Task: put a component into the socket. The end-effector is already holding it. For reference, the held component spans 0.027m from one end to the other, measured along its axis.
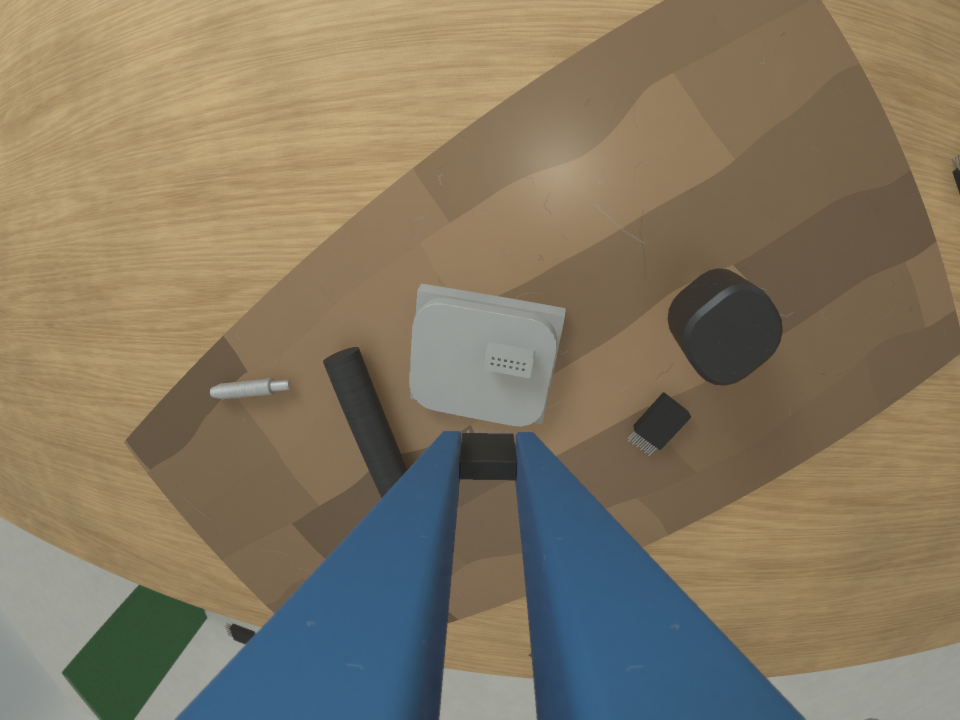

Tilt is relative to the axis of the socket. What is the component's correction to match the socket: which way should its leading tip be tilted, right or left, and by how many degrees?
Right, 6 degrees

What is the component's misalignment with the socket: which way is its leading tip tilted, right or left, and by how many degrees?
Left, 6 degrees

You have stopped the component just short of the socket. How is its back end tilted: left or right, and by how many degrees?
Right, 6°

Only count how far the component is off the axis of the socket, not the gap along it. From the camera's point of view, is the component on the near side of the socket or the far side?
The far side.

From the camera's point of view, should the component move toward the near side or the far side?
Toward the near side.

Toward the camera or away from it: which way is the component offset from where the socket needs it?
Away

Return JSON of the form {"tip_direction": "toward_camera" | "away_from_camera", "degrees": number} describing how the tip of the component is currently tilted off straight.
{"tip_direction": "away_from_camera", "degrees": 15}

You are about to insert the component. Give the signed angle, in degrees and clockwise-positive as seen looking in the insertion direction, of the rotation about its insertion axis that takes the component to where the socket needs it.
+7°

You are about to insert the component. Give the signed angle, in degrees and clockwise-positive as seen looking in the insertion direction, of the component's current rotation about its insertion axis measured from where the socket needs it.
-7°

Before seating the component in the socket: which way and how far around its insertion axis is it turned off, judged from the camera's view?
counterclockwise 7°
